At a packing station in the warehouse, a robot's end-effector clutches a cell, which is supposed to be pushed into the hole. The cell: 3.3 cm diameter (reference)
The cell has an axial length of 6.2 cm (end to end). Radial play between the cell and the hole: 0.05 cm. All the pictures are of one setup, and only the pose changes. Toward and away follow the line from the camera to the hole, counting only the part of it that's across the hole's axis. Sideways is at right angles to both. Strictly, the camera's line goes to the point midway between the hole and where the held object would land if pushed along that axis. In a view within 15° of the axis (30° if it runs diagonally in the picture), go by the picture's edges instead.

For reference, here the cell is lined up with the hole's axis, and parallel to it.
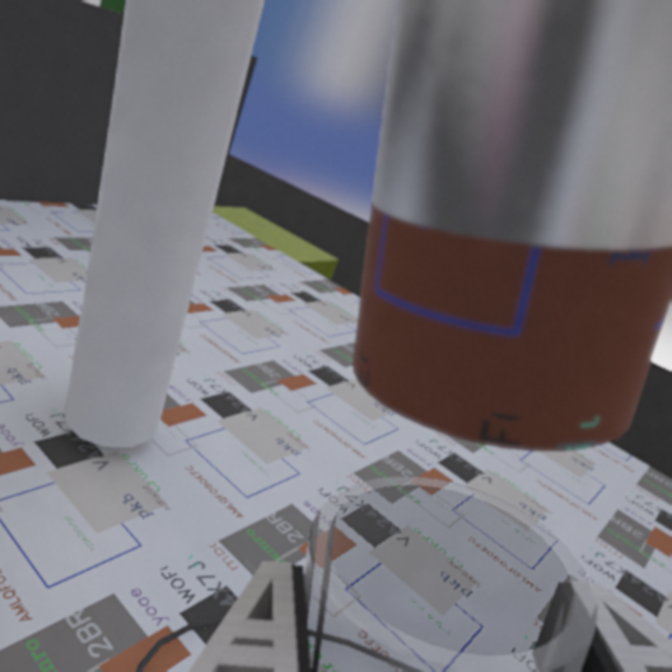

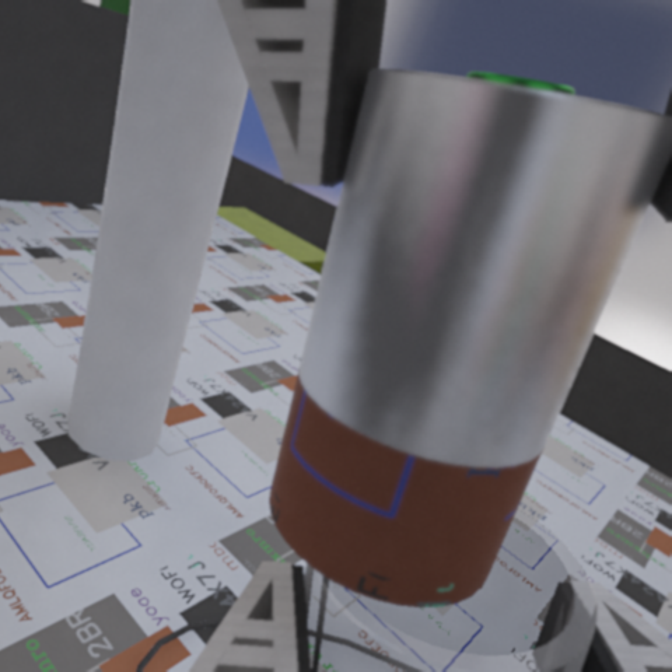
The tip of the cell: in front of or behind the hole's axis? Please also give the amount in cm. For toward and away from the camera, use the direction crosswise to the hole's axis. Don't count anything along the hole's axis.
0.0 cm
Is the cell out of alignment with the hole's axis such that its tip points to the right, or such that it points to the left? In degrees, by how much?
Left, 7°

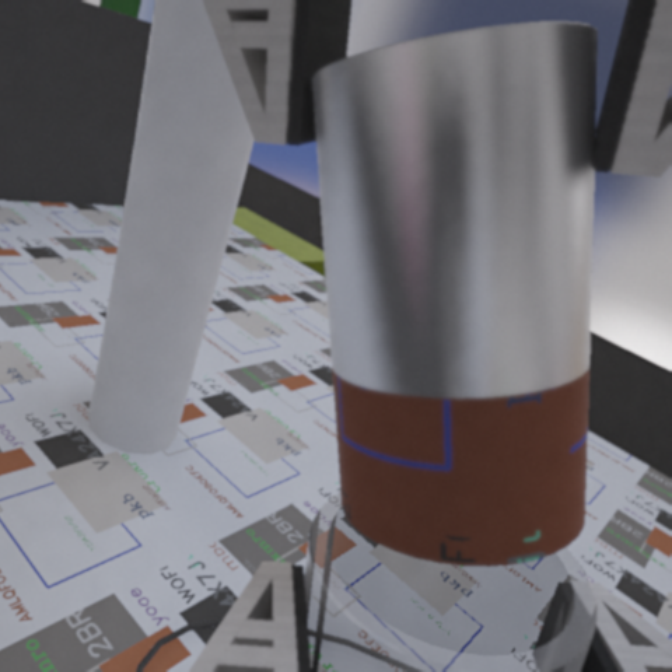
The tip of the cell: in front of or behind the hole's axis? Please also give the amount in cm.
Behind, 0.4 cm
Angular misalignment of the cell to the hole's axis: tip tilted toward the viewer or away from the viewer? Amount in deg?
Toward, 6°
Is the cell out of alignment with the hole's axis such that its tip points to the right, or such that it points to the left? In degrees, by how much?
Right, 11°

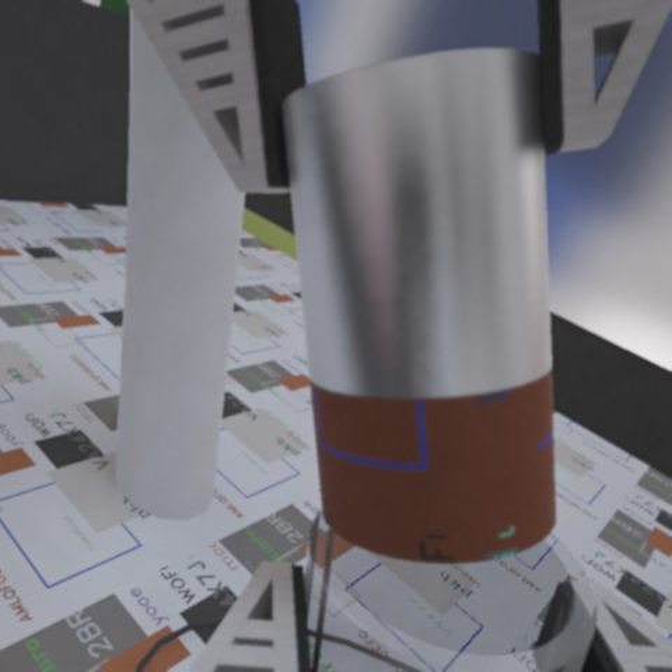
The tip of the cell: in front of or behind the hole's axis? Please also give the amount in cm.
Behind, 0.4 cm
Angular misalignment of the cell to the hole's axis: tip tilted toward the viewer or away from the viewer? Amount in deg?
Toward, 9°
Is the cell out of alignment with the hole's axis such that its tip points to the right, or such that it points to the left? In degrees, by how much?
Right, 13°
